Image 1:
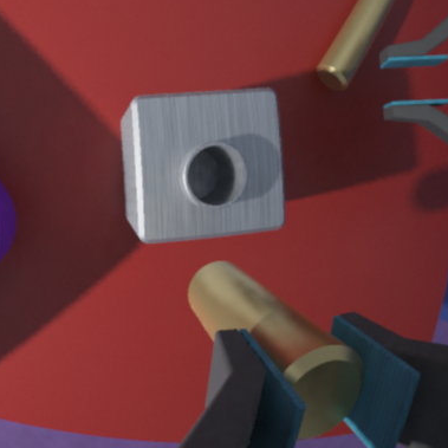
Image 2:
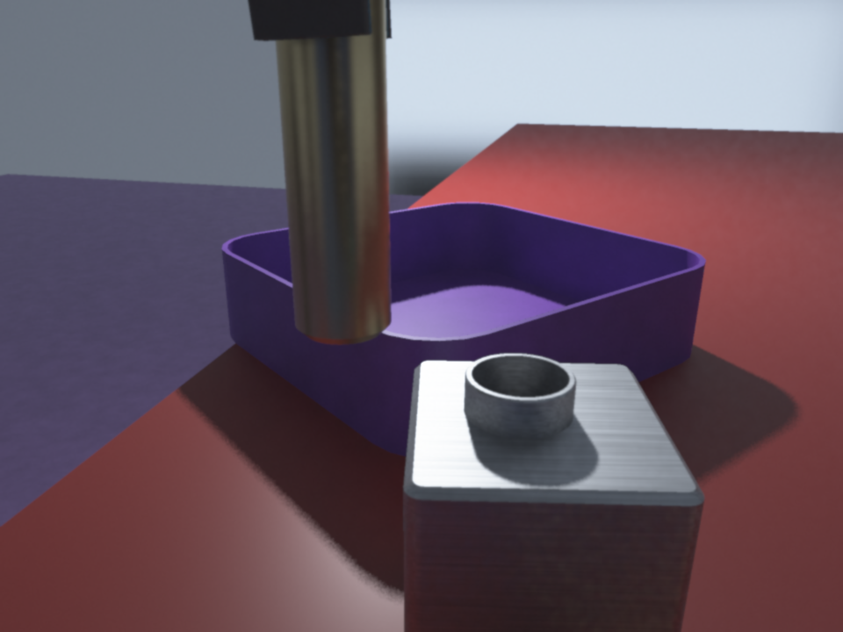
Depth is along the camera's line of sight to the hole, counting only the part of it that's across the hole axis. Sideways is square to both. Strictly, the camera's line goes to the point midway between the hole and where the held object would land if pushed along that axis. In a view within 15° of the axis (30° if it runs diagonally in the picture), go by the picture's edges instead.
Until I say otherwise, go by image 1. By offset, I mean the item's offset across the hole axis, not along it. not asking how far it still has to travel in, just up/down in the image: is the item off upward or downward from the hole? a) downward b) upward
a
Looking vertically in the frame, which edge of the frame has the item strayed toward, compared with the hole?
The bottom edge
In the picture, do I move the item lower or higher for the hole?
Move it higher in the picture.
